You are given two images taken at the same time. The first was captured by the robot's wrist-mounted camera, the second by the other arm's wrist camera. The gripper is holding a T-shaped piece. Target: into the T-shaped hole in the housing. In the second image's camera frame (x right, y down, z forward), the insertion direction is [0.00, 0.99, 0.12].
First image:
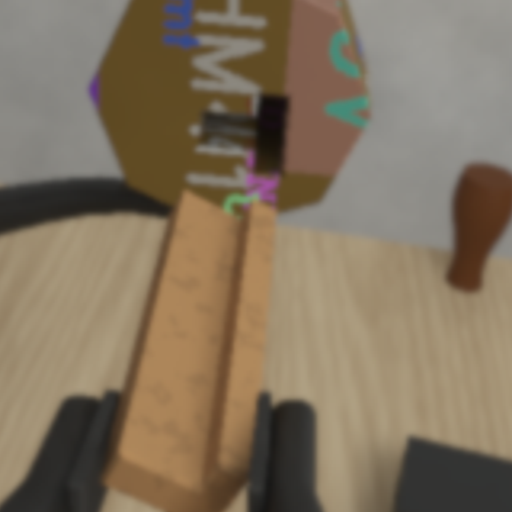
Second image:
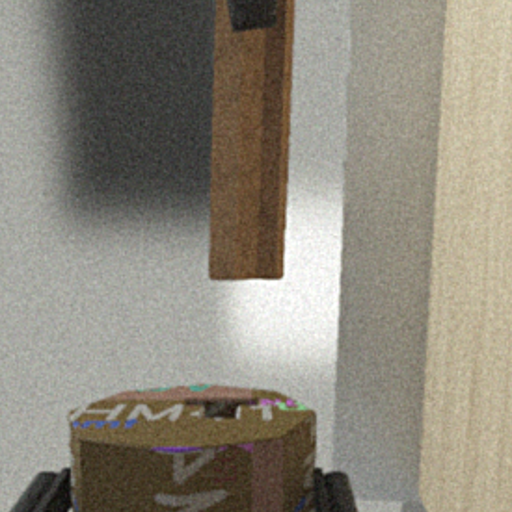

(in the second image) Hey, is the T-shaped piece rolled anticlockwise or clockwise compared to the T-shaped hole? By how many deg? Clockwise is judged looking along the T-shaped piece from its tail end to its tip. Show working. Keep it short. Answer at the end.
Across its tip, its midline runs from (210,278) to (267,281)
Matched to the T-shaped hole, that would run from (205,278) to (270,281)
So it's rolled about 25° clockwise
Answer: clockwise, 25 degrees

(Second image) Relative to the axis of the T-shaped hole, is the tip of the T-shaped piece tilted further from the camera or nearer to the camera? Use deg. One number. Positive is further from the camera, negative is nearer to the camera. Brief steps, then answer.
If it were straight, the T-shaped piece would be seen about 87° from end-on
It's seen about 87° from end-on
Its tail end leans 87 - 87 = 0°
Answer: 0

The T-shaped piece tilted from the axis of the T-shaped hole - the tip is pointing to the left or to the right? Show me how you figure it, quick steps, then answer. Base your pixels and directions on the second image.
Tip at (238,279)
30 mm back along its center line: (243,117)
If it were straight, that would be at (237,117)
The difference has a component of 6.0 px to the right
At about 5.44 px/mm, that's 6.0 / 5.44 = 1.1 mm
Its tail end leans asin(1.1 / 30) = 2° that way, so its tip points to the left
Answer: left

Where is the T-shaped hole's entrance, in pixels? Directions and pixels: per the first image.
(241,134)

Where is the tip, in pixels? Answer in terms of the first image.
(216,221)

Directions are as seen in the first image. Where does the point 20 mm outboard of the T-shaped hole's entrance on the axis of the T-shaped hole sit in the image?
(231,185)

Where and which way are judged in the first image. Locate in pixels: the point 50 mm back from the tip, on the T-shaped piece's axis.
(173,452)

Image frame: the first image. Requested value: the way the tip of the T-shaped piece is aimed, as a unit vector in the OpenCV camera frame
[0.03, -0.43, 0.90]

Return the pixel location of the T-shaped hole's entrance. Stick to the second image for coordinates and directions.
(220,407)

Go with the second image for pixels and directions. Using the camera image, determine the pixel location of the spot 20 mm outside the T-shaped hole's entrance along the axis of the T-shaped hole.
(219,306)

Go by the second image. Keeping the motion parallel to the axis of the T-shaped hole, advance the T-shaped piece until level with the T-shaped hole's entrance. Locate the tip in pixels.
(238,409)

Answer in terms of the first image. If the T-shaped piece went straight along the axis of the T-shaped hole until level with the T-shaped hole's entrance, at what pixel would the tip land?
(231,152)

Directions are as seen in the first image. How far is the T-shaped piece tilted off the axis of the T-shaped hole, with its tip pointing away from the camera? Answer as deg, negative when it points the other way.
-2
